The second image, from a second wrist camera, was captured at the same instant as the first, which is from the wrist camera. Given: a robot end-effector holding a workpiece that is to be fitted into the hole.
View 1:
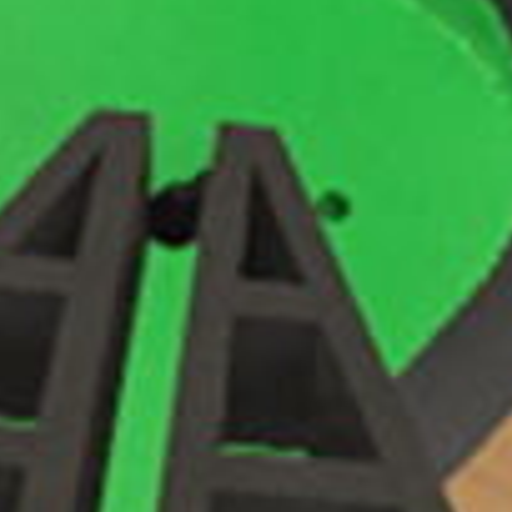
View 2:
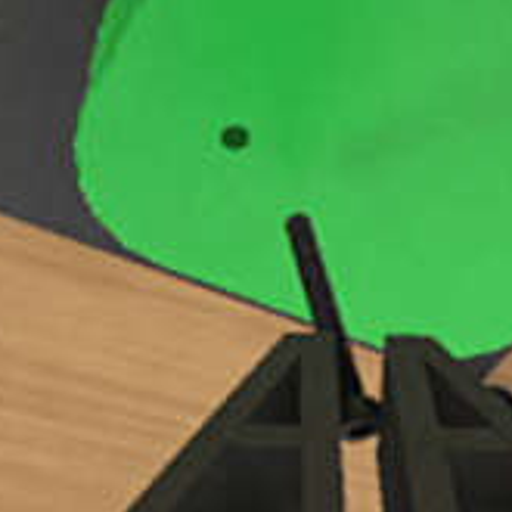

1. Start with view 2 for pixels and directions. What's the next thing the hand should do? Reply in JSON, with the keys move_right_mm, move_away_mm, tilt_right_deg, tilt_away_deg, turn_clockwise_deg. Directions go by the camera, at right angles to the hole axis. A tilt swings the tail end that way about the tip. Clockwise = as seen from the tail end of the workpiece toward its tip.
{"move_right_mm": -5.8, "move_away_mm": -7.8, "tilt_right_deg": -8, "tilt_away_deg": -7, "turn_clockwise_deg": 0}
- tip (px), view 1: [267, 140]
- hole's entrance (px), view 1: [333, 206]
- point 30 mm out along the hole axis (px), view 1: [298, 366]
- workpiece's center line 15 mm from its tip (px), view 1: [217, 182]
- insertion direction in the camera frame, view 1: [0.05, -0.40, 0.91]
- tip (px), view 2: [297, 221]
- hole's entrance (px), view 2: [235, 137]
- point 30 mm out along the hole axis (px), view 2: [242, 349]
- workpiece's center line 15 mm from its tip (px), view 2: [331, 333]
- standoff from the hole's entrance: 5 mm
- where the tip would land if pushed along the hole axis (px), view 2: [294, 193]
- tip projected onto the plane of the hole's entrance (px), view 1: [274, 121]
